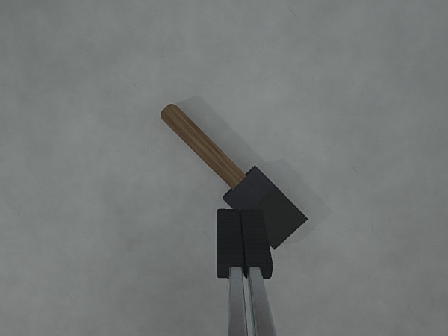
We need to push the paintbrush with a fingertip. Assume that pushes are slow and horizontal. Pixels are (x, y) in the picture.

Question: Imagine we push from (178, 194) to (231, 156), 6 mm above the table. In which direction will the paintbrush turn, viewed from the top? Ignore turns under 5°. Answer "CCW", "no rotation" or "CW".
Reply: CW
